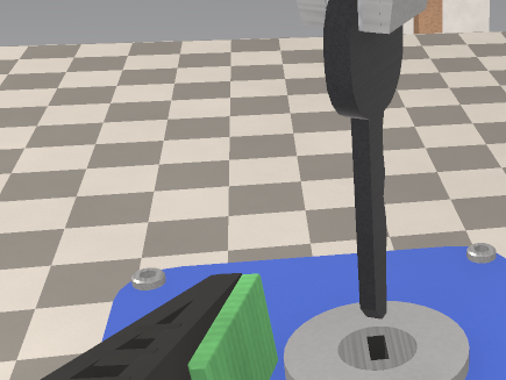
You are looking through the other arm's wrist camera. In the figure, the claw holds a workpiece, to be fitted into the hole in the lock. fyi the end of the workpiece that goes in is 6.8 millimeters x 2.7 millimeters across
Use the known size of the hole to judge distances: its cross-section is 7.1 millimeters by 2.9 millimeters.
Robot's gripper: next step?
Roll the workpiece 27 degrees counterclockwise, as seen from its top. Then guide it straight in.
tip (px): (376, 314)
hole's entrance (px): (377, 347)
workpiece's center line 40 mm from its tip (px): (367, 70)
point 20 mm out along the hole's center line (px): (373, 238)
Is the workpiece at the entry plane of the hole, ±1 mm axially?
no
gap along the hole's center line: 6.3 mm
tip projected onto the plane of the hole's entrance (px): (377, 347)
